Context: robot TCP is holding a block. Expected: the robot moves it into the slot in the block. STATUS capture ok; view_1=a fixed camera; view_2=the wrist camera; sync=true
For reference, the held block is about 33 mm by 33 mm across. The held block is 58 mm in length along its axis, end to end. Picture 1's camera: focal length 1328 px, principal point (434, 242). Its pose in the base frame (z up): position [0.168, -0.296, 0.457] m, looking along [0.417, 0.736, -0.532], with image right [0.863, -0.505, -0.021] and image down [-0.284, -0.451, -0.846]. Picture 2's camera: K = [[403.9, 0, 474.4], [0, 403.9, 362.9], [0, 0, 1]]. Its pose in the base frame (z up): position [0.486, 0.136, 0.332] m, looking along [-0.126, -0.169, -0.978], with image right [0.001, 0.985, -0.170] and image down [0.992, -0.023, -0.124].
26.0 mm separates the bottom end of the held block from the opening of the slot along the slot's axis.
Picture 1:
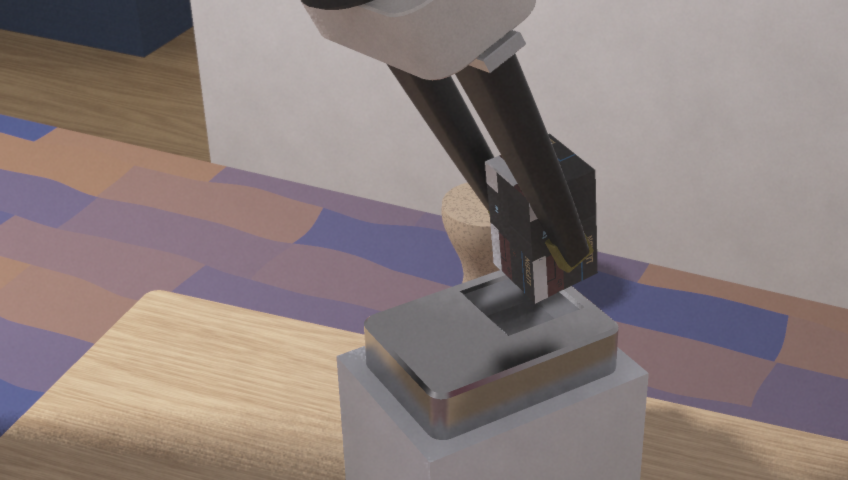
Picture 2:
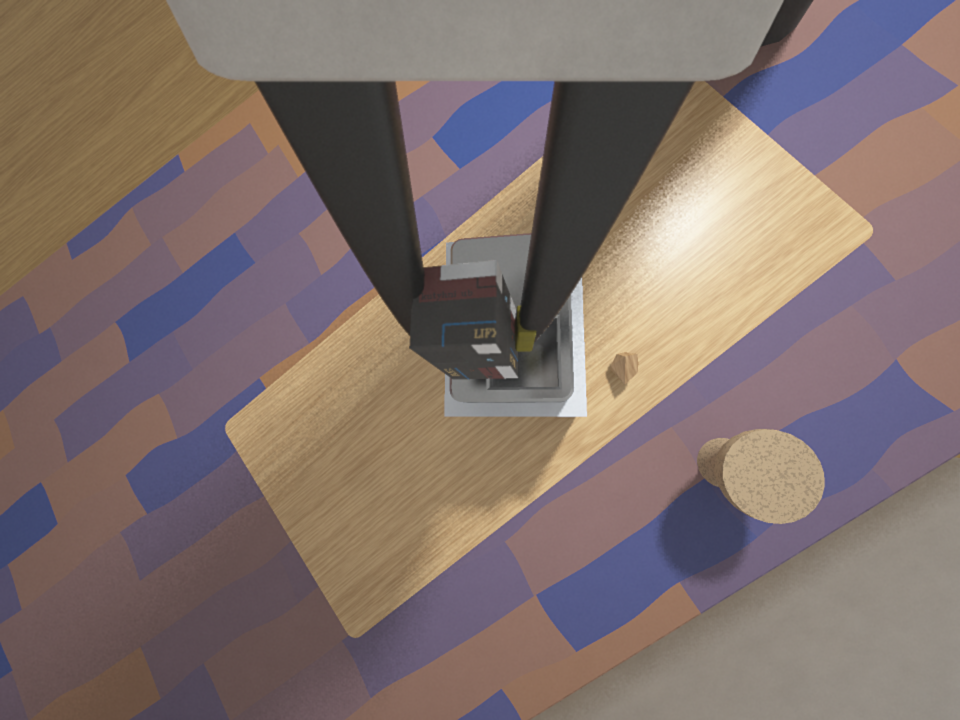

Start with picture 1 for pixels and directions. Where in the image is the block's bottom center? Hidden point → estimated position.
(545, 269)
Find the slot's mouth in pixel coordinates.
(521, 299)
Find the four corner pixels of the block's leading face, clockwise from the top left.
(495, 264), (554, 237), (595, 274), (535, 303)
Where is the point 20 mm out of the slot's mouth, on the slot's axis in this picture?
(522, 263)
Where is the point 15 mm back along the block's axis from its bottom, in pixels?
(543, 243)
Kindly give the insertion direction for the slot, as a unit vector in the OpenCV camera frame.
[0.02, 0.85, 0.53]
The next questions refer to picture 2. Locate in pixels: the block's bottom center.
(485, 347)
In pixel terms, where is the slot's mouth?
(522, 352)
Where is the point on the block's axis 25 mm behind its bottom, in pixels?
(473, 331)
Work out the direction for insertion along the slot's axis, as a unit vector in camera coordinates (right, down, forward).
[0.17, 0.12, 0.98]
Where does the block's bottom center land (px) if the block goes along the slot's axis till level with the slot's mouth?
(492, 354)
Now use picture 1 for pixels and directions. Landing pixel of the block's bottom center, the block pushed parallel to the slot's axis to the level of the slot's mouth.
(544, 317)
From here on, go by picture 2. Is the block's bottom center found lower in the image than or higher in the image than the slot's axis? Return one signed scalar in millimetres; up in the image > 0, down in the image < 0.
-0.8
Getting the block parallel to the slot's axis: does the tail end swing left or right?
right
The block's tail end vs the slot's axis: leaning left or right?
left
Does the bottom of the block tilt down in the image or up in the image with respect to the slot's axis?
down
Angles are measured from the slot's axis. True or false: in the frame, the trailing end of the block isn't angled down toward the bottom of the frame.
True
